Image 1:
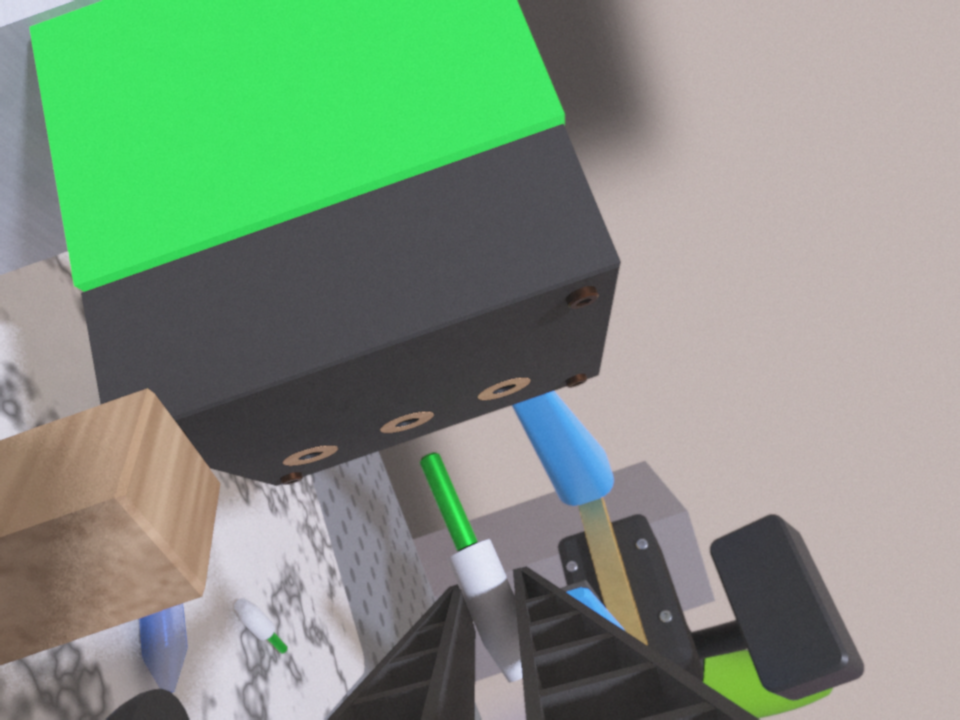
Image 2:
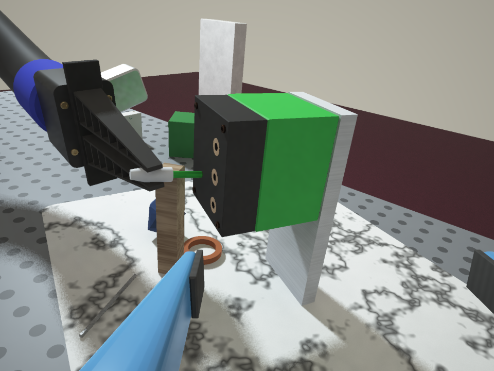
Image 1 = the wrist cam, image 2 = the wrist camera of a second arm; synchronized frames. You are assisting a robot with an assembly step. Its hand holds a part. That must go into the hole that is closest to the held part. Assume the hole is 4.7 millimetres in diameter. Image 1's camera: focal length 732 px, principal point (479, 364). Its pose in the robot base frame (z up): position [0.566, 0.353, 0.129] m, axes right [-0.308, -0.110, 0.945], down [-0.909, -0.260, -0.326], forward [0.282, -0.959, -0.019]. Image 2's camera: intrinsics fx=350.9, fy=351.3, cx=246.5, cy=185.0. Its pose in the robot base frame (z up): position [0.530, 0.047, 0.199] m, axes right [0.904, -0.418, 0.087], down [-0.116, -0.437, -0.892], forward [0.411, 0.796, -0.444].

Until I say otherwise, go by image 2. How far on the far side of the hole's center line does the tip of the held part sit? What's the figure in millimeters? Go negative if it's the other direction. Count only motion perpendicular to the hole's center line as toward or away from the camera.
0
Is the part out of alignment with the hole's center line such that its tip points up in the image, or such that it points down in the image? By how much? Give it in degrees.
6° down
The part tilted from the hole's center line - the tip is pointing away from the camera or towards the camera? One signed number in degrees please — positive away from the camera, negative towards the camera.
3
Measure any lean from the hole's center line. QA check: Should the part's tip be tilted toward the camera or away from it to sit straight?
The tip should be tilted 3° toward the camera.
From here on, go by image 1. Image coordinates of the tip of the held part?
(428, 455)
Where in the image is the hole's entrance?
(407, 422)
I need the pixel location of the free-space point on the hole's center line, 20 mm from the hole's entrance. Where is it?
(438, 527)
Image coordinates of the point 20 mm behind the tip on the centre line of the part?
(473, 560)
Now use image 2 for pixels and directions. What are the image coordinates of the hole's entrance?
(214, 177)
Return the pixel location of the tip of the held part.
(202, 174)
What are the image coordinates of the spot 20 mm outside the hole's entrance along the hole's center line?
(181, 181)
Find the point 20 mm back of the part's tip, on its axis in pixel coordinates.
(167, 174)
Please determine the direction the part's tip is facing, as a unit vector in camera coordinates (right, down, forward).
[0.89, -0.02, 0.45]
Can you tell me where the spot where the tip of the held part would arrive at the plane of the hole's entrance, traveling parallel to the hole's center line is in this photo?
(214, 173)
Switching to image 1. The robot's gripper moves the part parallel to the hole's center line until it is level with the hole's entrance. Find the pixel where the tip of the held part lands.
(416, 417)
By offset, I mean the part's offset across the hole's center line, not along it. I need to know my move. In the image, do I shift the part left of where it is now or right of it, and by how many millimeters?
Left of it, 2 mm
